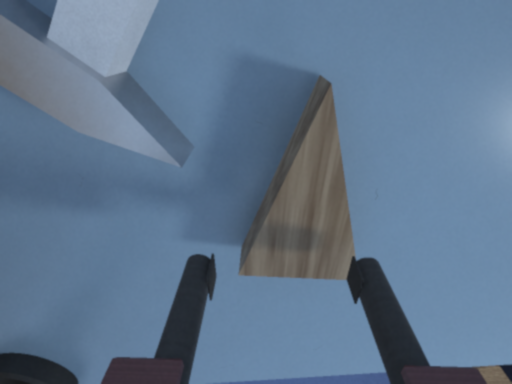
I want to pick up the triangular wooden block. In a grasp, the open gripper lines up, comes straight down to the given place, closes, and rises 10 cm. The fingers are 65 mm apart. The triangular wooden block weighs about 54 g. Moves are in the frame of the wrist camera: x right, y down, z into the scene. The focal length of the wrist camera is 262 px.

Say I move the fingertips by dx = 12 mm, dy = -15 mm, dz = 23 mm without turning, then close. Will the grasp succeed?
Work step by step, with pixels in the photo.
Open fingertips: (243, 228) and (356, 230)
Their height above the table: 11 mm
Way in: clear.
The fingers overlap it by 13 mm from their tips.
Width at the pads: 58 mm
Once gripped, the pads press on it about 20° from head-on.
Weight: about 54 g
Center of mass: (303, 216), 10 mm horizontally from the middle of where it's gripped
The pads can hold that.
Answer: Yes

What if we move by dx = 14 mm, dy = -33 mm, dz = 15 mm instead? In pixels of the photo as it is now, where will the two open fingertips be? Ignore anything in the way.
(245, 197) and (365, 199)

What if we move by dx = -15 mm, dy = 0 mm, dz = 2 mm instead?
(186, 263) and (317, 266)

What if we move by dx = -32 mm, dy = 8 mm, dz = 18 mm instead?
(163, 270) and (280, 272)

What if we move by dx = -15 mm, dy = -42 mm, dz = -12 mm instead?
(177, 177) and (323, 179)
